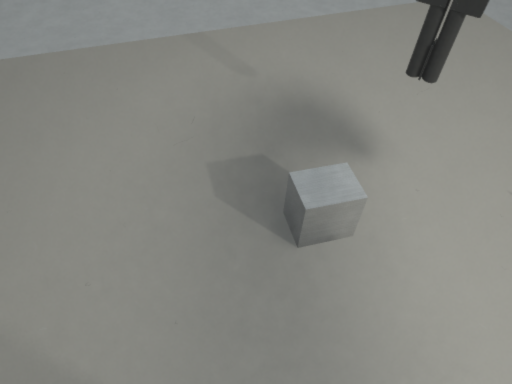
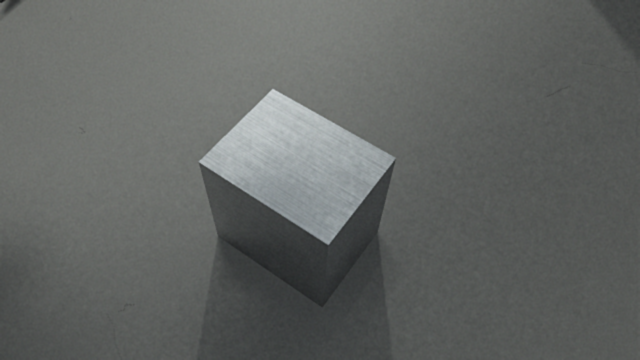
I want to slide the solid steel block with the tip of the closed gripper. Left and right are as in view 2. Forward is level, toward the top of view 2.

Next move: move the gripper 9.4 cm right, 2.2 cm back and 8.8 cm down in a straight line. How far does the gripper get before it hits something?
About 10.2 cm
